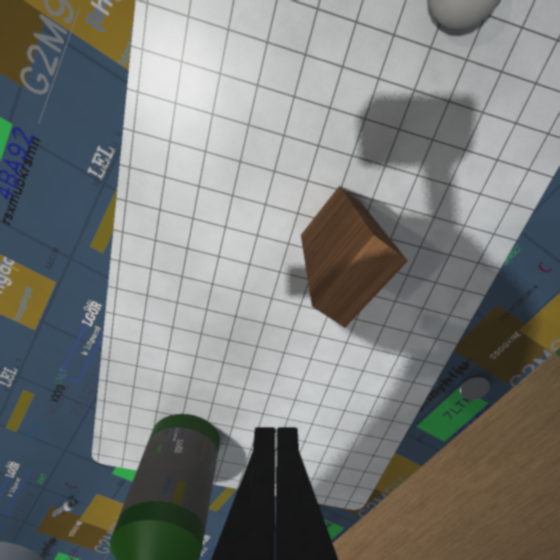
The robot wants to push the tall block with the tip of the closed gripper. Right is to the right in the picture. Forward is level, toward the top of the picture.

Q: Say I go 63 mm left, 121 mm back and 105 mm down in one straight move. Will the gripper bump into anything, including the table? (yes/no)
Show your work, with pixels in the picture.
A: Path of the gripper's tip: (276, 441) to (178, 445)
Height above the table: 172 mm to 67 mm
Nothing is in the way.
Answer: no
